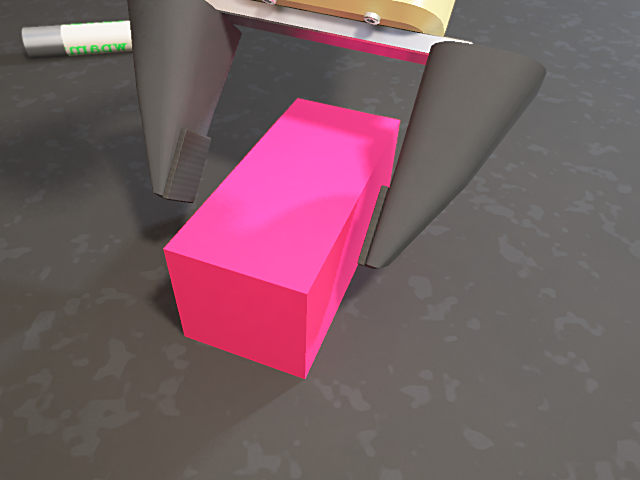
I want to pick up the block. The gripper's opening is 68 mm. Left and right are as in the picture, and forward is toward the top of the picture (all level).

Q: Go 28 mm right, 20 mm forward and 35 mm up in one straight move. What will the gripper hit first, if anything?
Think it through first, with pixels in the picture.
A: Path of the gripper's tip: [266, 230] to [355, 108]
Height above the table: 30 mm to 65 mm
Nothing is in the way.
Answer: Nothing
